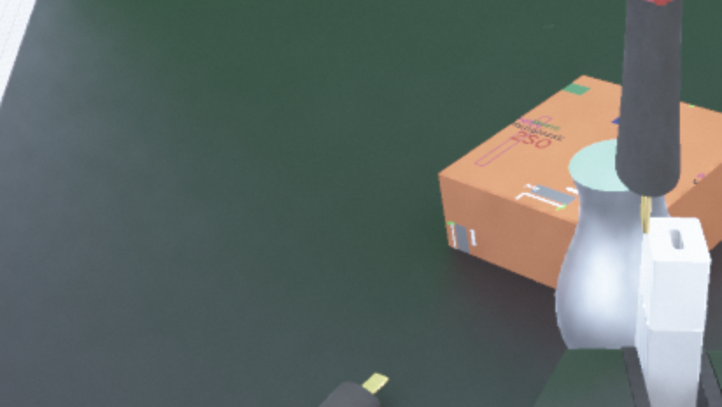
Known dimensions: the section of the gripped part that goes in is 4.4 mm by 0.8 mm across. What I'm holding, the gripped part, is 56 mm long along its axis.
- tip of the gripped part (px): (644, 224)
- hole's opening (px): (676, 239)
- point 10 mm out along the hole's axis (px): (682, 165)
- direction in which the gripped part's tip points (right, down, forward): [0.02, 0.89, 0.45]

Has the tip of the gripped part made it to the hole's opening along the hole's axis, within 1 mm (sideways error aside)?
yes
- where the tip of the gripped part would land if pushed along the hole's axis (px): (644, 226)

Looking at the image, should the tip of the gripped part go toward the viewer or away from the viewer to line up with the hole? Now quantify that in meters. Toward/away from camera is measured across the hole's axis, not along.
toward, 0.002 m

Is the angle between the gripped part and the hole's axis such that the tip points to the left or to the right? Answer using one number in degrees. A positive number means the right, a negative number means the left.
+1

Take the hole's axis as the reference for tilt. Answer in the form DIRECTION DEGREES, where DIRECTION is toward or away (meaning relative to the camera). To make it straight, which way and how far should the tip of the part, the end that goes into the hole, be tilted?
toward 5

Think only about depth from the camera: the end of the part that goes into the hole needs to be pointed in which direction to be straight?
Toward the camera
